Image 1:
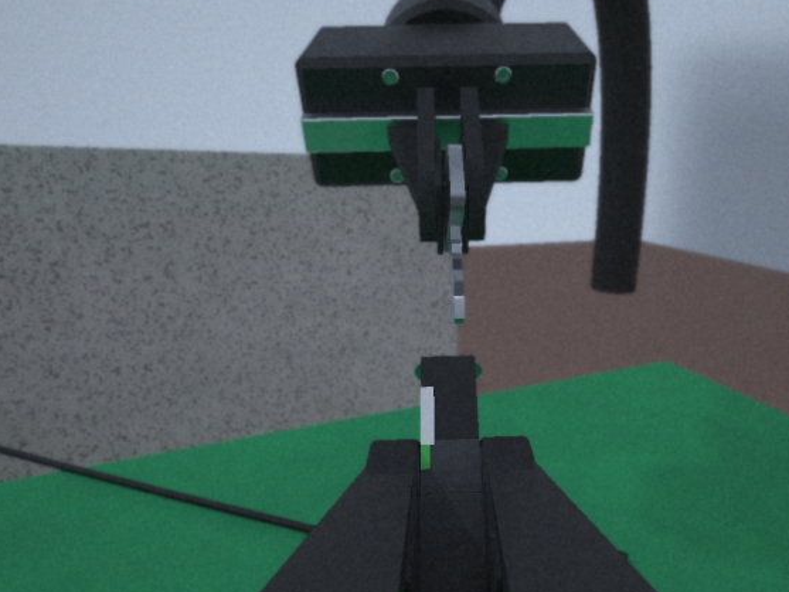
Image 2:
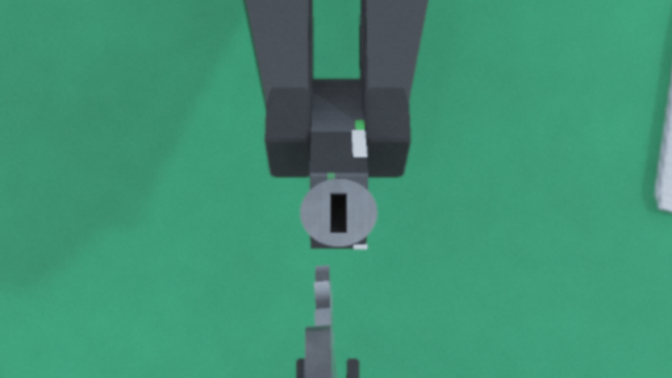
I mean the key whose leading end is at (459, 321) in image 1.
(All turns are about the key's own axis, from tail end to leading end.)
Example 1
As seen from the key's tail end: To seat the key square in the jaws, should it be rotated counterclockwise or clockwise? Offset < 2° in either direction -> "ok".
clockwise
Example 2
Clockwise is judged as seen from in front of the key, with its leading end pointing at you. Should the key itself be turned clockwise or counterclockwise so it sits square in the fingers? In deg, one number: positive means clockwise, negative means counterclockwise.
-5
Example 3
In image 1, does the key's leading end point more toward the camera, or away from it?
toward
